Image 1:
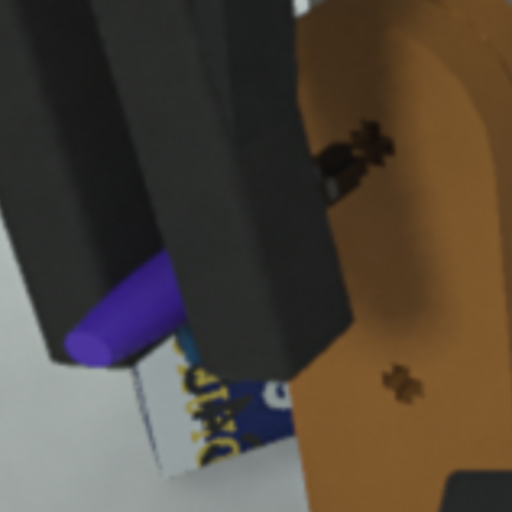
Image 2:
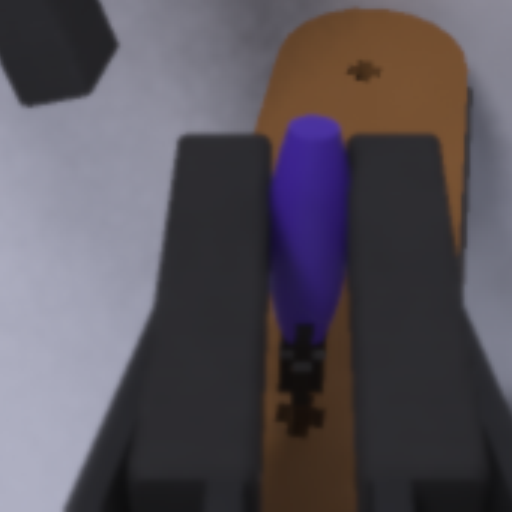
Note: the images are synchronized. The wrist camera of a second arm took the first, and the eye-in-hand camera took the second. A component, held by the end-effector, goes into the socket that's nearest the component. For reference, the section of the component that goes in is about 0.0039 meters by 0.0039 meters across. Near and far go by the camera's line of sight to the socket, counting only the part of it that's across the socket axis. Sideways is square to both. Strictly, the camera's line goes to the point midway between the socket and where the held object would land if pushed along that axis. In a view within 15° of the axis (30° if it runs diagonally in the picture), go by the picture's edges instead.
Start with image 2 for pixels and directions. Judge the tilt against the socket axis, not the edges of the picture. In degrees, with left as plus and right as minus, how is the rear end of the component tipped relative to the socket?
-2°

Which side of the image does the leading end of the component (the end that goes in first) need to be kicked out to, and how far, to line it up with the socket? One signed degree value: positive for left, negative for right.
-2°

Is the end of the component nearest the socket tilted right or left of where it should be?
left

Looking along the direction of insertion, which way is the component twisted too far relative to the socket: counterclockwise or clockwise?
counterclockwise
